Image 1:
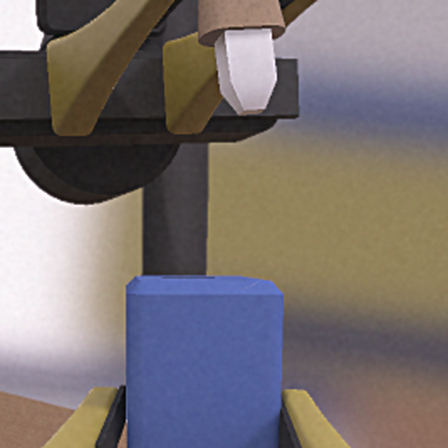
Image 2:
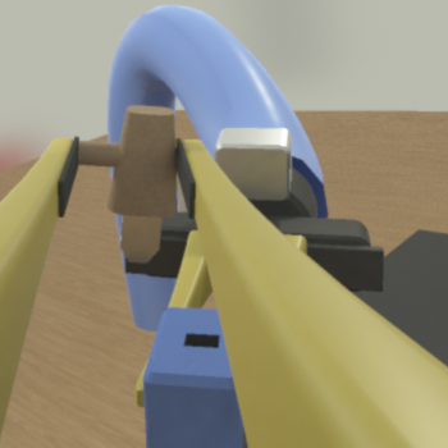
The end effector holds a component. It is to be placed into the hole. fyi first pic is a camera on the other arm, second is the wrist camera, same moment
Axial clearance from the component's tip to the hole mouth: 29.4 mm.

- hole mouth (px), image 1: [187, 277]
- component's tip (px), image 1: [251, 112]
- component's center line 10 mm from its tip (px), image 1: [244, 55]
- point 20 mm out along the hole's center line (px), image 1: [188, 153]
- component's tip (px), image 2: [138, 259]
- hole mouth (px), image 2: [201, 340]
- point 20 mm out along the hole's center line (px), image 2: [200, 269]
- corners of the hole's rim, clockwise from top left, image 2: [186, 333], [220, 335], [218, 348], [183, 346]
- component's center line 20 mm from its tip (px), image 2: [144, 179]
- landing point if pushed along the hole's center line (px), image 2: [143, 373]
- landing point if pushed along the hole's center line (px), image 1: [248, 276]
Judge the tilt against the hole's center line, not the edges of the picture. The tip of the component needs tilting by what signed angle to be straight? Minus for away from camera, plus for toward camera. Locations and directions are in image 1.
-5°
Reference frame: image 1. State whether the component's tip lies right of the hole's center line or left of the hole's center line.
right
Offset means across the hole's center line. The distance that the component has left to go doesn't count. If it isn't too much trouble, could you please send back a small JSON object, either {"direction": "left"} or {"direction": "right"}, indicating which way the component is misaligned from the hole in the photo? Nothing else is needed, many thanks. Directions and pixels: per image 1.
{"direction": "right"}
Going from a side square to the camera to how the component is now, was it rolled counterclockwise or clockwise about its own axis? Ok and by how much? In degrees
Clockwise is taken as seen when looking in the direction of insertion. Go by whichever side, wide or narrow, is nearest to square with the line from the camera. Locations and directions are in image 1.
21 degrees counterclockwise
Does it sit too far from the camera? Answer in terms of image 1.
Yes.
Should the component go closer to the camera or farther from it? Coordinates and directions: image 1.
Closer
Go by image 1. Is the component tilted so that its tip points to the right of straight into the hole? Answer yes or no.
yes
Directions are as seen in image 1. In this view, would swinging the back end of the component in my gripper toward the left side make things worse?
Yes
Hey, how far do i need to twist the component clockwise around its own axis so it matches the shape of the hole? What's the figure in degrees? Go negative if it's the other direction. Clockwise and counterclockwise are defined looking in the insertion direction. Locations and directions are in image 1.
11
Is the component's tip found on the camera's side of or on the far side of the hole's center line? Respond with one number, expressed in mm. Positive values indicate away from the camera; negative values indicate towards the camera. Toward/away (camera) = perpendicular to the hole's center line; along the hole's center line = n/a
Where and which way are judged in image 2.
-14.4
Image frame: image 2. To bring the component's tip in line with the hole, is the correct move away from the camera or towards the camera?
away
